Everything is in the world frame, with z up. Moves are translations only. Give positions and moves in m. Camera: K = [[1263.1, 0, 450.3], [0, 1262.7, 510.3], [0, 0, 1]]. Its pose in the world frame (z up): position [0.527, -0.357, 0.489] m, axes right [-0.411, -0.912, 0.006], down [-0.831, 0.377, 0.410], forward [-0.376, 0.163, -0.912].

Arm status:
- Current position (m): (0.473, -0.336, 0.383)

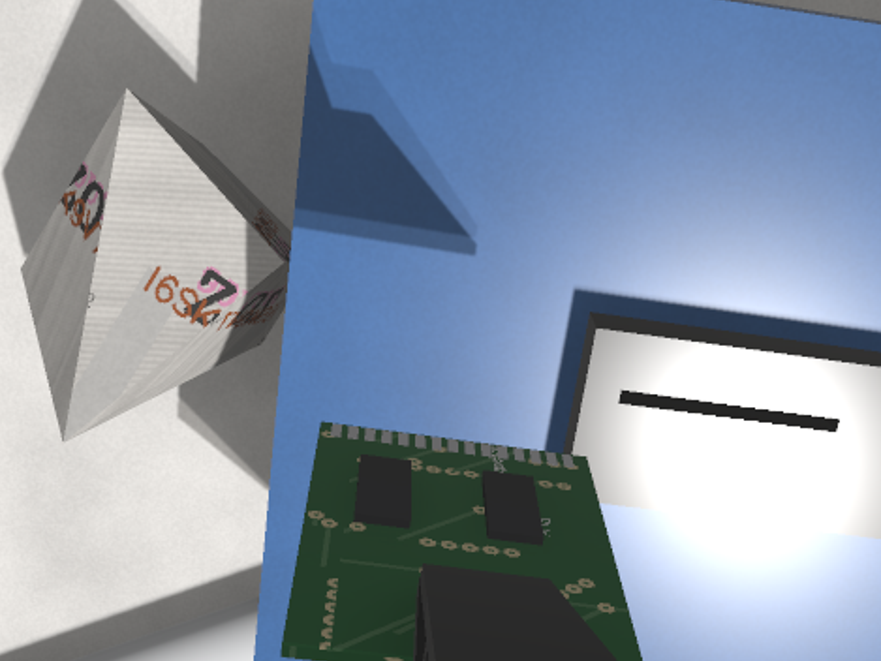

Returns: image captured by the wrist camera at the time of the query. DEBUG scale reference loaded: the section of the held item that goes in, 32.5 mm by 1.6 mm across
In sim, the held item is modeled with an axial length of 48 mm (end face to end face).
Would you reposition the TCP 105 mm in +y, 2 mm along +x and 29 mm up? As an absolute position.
(0.475, -0.231, 0.412)
